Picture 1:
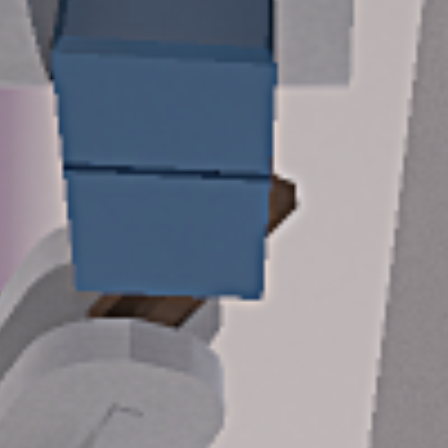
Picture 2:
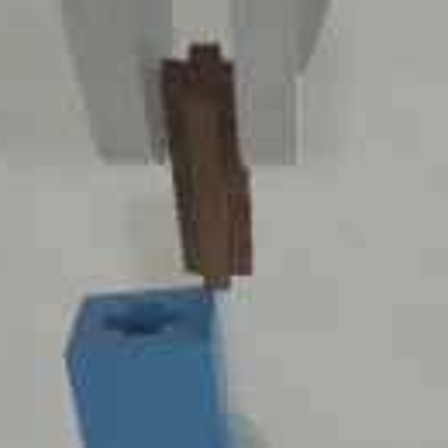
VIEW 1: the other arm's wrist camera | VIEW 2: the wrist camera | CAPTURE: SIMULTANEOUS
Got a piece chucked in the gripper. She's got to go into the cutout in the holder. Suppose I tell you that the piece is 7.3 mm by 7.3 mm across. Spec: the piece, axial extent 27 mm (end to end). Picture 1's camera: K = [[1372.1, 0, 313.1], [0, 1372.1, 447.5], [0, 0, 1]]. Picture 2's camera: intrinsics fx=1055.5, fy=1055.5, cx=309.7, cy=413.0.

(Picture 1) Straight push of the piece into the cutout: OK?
Not yet. Tilt the piece's rear end 30° to the right and 4° nearer to the camera, pivoting on its tip. Turn it 4° anticlockwise, as seen from its rear end. Move the piece 0.73 cm to the left and 0.79 cm nearer to the camera. Then guide it straight in.

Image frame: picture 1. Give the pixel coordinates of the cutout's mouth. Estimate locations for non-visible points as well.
(174, 227)

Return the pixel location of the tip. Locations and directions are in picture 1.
(263, 180)

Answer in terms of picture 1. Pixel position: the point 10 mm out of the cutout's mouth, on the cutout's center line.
(176, 307)

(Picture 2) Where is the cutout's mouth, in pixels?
(143, 317)

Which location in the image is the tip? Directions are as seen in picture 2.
(219, 266)

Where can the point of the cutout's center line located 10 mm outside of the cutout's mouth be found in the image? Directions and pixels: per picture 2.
(128, 226)

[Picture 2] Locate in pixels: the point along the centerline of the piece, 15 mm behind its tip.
(211, 169)

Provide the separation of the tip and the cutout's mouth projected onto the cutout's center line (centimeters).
0.21

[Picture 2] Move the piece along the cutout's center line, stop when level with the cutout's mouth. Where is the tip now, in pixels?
(221, 284)

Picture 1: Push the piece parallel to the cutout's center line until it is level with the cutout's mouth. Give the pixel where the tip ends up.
(264, 162)

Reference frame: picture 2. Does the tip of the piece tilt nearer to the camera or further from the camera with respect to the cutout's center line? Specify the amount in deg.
30° further

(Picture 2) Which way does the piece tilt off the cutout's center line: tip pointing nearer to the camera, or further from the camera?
Further
